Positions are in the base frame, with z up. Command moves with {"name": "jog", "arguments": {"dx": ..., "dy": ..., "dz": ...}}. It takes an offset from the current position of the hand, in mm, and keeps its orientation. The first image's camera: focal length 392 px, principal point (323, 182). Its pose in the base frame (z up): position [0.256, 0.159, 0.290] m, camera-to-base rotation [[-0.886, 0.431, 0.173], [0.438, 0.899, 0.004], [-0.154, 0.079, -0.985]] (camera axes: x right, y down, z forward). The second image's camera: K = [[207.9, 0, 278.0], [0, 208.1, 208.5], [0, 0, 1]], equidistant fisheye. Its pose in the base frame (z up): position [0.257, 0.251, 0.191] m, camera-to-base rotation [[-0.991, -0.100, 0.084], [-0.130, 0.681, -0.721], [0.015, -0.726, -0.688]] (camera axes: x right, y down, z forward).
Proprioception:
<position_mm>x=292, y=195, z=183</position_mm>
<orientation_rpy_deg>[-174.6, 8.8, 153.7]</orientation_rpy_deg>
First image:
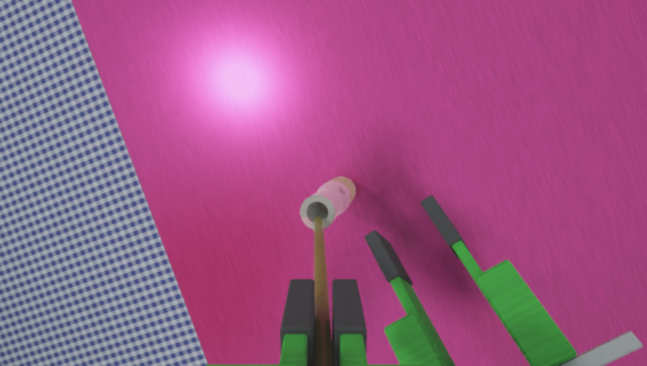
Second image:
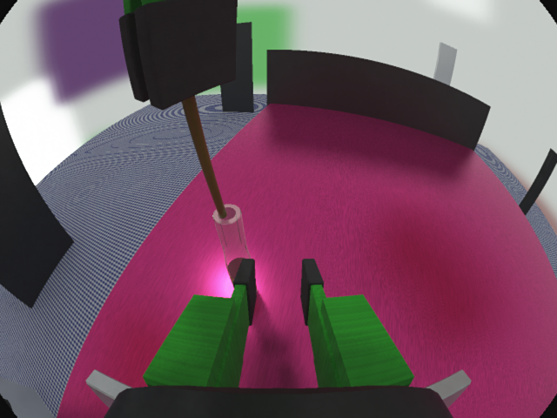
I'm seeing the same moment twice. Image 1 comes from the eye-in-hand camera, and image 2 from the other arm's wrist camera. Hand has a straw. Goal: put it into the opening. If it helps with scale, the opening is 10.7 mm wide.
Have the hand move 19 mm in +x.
{"name": "jog", "arguments": {"dx": 19, "dy": 0, "dz": 0}}
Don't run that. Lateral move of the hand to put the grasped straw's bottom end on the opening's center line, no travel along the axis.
{"name": "jog", "arguments": {"dx": -1, "dy": -4, "dz": 0}}
